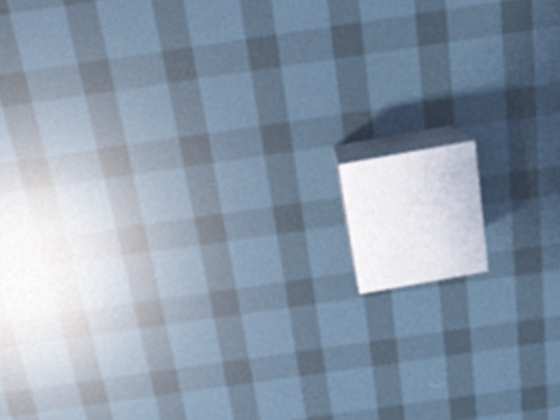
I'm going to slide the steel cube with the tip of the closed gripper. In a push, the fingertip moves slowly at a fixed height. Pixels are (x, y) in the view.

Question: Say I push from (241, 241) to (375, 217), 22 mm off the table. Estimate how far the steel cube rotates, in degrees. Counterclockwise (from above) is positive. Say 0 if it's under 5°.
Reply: 0
